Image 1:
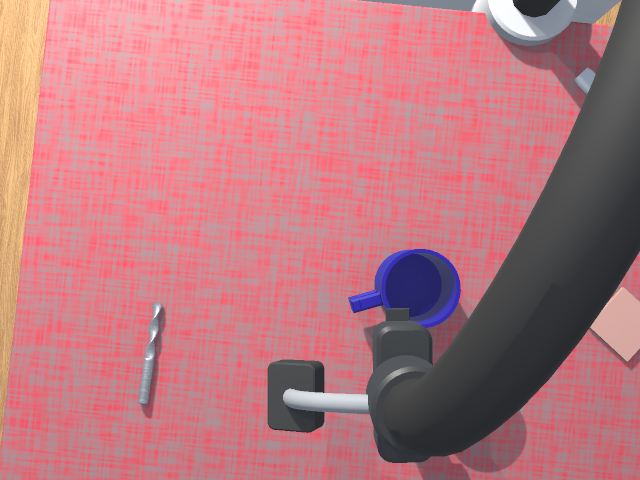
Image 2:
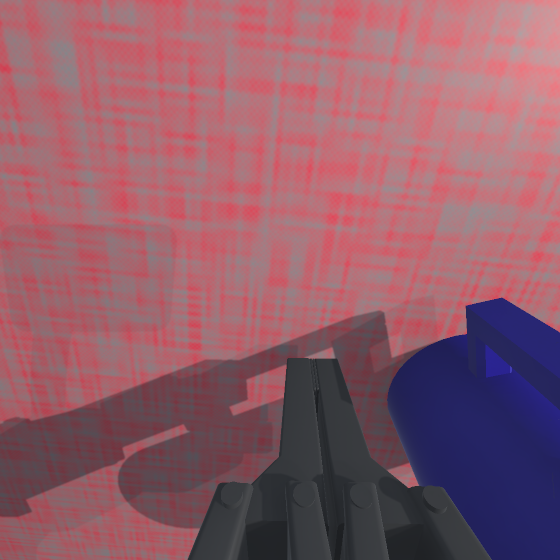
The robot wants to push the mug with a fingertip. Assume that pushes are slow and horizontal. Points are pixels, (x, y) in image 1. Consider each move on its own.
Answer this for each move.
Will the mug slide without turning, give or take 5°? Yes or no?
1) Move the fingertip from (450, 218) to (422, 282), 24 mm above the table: No
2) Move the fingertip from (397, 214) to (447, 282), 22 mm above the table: No
